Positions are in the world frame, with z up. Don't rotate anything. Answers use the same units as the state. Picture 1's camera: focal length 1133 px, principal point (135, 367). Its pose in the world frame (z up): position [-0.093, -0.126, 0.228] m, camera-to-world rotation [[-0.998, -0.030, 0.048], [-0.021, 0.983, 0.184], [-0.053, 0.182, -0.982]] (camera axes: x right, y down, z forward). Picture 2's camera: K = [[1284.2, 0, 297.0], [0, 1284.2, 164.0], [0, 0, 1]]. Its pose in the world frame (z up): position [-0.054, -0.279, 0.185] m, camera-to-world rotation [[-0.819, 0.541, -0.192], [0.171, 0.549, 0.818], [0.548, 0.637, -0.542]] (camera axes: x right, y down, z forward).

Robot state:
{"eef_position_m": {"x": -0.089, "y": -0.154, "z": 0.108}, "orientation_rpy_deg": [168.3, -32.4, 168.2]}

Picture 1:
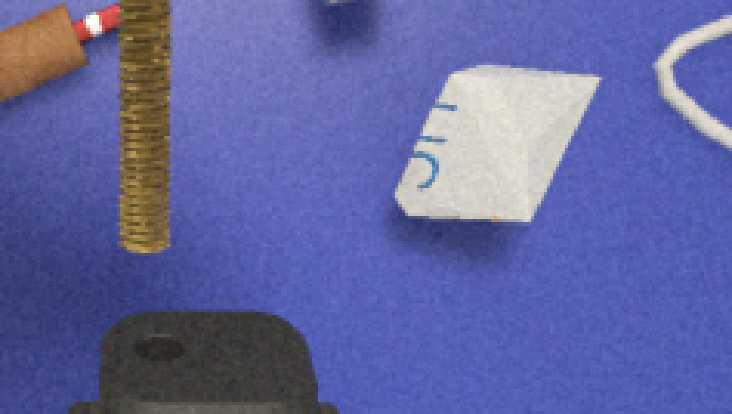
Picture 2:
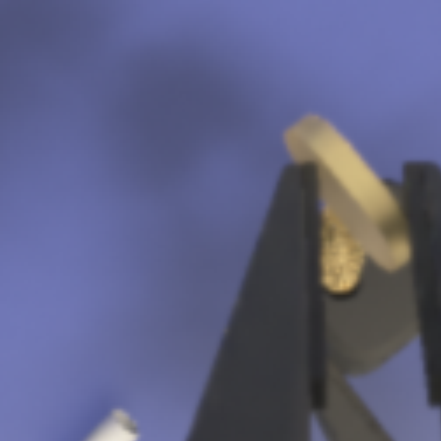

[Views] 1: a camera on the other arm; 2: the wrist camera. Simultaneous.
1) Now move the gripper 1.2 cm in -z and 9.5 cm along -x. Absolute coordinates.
{"x": -0.184, "y": -0.154, "z": 0.096}
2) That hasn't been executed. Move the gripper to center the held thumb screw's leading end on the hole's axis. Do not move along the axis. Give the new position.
{"x": -0.091, "y": -0.154, "z": 0.108}
